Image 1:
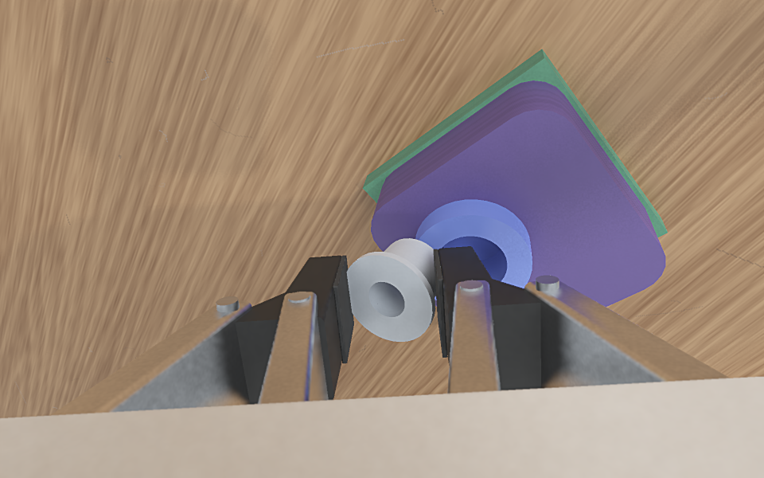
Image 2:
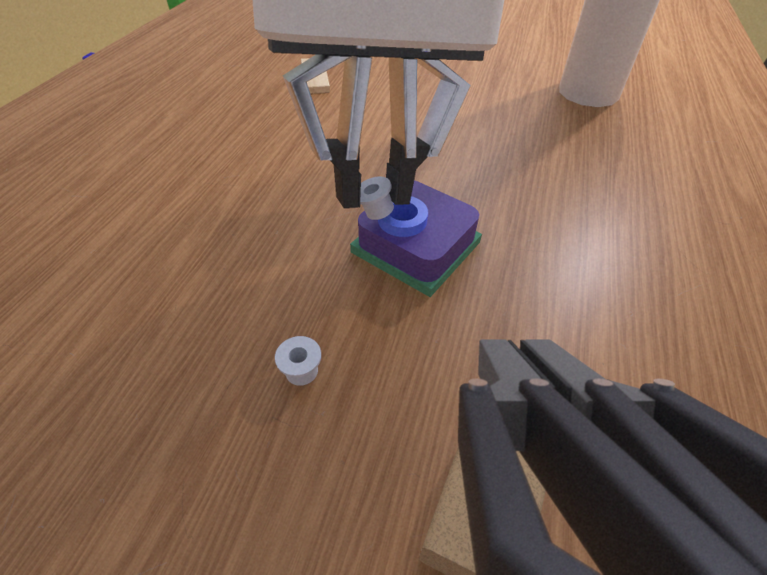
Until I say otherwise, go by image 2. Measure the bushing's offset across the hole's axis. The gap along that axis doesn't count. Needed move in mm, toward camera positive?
-4.0 mm

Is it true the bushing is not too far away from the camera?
Yes

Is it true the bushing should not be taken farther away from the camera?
No

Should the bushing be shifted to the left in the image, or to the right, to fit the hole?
It should be shifted to the right.

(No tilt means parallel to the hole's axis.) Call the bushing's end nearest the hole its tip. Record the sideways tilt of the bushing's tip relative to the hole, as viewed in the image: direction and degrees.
Right, 19.5°

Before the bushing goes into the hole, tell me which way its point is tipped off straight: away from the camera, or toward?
Toward
